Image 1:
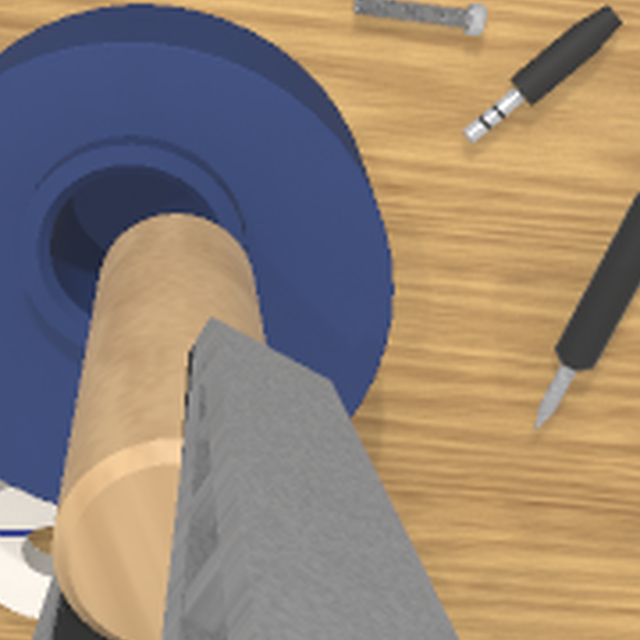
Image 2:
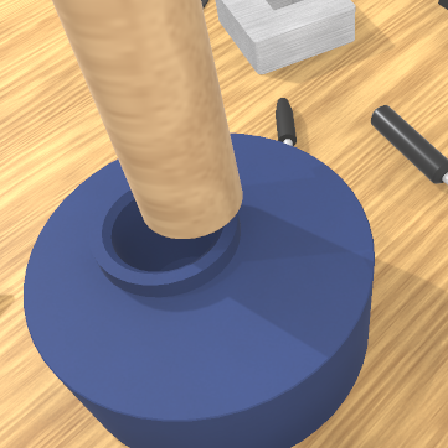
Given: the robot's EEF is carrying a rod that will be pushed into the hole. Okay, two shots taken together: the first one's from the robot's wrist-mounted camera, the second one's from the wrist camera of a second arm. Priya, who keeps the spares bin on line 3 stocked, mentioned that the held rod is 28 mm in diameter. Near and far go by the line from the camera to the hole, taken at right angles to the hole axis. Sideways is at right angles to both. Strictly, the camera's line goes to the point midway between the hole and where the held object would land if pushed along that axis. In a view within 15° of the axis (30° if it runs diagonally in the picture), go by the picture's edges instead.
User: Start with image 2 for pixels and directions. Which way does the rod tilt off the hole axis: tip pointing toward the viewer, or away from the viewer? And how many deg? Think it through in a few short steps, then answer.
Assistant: If it were straight, the rod would be seen about 43° from end-on
It's seen about 47° from end-on
Its tail end leans 47 - 43 = 4° away from the viewer, so its tip points toward the viewer
=> 4 deg toward
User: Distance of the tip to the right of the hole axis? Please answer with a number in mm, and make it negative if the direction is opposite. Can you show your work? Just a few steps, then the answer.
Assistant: Tip at [193, 205], hole at [163, 222]
Gap along the axis ≈ 2.5 mm
Pushed straight in, it lands at [195, 211]
Its miss has a component of 33.9 px to the right
Scale that way ≈ 3.63 px/mm
Offset = 33.9 / 3.63 = 9.3 mm
=> 9.3
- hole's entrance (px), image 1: [132, 256]
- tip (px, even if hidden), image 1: [176, 285]
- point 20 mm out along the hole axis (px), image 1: [124, 298]
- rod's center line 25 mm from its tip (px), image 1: [176, 334]
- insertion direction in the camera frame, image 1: [-0.02, -0.43, 0.90]
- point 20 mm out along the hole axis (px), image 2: [143, 171]
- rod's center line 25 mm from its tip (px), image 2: [170, 132]
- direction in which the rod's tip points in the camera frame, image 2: [0.08, 0.59, 0.80]
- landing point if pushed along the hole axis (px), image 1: [177, 280]
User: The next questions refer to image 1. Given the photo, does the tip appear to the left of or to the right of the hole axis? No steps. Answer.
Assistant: right
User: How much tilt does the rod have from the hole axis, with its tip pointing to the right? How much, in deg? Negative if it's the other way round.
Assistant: -2
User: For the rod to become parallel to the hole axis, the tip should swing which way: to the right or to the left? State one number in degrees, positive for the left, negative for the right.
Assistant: -2
